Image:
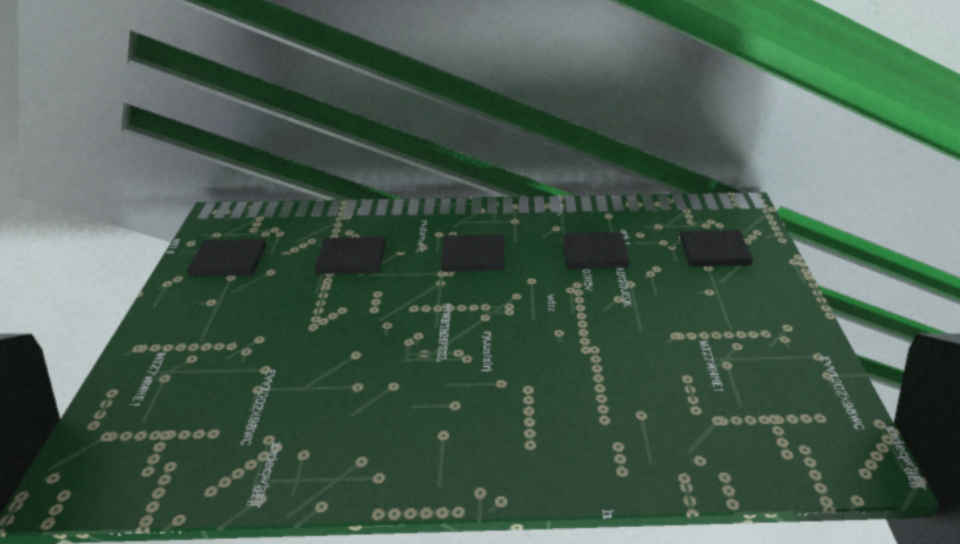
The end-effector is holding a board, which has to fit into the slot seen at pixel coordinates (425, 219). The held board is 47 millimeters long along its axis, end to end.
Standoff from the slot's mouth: 1.3 mm
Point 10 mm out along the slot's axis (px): (417, 264)
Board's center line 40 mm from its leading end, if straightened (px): (471, 452)

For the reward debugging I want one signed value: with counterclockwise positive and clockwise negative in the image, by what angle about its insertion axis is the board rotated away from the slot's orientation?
24°

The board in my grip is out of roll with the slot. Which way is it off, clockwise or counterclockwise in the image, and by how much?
Counterclockwise, by 24°.
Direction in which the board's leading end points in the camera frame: [-0.03, -0.63, 0.78]
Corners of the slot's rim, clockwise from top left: (126, 105), (673, 292), (661, 309), (123, 129)
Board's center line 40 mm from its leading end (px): (475, 455)

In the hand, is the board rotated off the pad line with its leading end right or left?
Left

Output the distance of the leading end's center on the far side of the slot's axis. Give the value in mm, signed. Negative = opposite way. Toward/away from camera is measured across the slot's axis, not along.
-4.8

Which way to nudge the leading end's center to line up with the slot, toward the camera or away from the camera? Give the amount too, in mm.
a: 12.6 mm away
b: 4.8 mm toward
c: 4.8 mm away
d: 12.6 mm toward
c
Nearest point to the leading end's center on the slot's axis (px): (424, 224)
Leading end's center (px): (484, 201)
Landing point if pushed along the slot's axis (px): (484, 195)
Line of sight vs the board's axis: 33°
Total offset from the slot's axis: 8.9 mm
